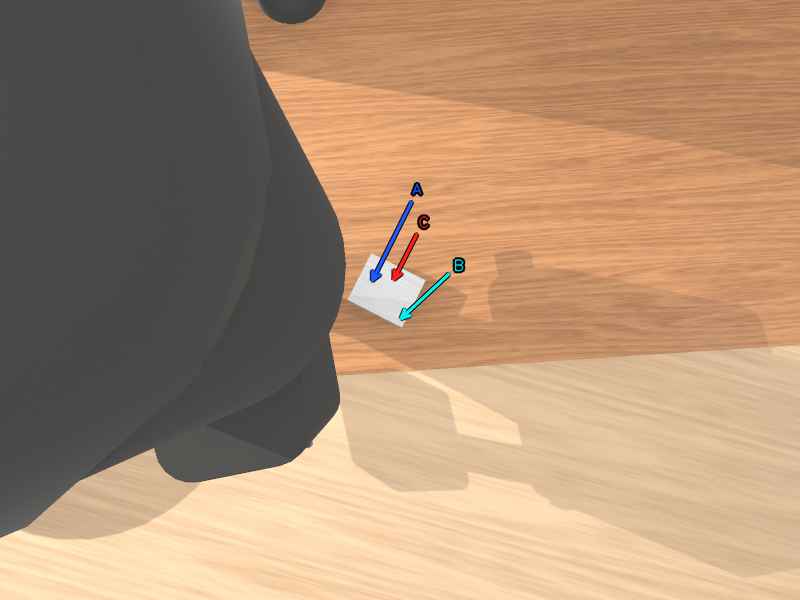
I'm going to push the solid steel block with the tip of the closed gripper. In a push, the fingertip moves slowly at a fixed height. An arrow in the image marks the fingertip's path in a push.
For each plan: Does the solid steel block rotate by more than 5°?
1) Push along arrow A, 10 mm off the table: Yes.
